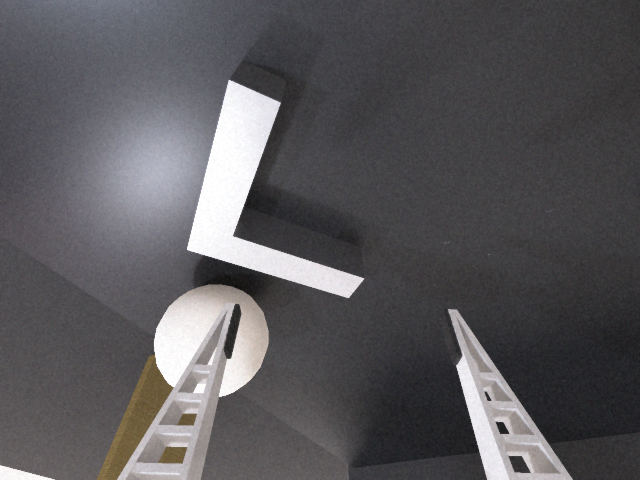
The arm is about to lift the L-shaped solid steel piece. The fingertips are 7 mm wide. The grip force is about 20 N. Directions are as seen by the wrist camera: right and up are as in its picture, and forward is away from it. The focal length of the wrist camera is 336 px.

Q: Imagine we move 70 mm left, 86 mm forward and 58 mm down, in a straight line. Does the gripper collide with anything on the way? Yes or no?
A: Yes

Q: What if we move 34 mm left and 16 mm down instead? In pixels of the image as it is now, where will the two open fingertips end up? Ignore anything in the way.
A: [159, 347] and [360, 353]

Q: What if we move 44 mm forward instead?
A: [259, 292] and [412, 296]

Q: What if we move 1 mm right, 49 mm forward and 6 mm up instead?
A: [263, 280] and [411, 284]

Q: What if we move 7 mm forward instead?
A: [244, 305] and [435, 310]

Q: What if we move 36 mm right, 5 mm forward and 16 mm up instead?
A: [327, 269] and [520, 275]

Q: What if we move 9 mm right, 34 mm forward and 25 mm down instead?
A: [273, 344] and [435, 348]

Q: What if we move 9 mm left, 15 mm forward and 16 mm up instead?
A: [230, 267] and [410, 272]

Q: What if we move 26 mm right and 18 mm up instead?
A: [303, 266] and [504, 271]
